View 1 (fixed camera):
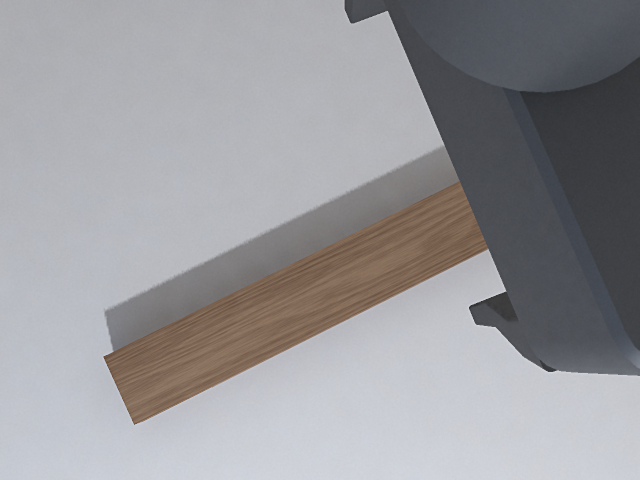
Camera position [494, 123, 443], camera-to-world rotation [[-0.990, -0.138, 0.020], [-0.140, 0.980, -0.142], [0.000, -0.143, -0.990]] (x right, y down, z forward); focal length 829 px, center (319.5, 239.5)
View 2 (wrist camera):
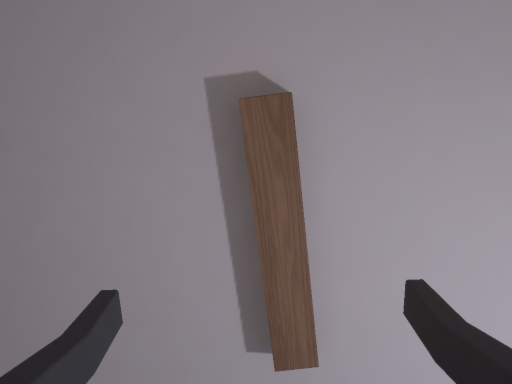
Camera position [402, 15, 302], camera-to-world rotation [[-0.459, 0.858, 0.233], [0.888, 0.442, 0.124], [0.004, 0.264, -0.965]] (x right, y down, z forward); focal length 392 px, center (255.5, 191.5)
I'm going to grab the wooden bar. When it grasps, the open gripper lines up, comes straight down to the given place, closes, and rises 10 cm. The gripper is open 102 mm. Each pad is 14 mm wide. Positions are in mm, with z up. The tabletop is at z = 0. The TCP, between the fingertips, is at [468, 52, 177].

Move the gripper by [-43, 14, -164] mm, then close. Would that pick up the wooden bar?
Yes
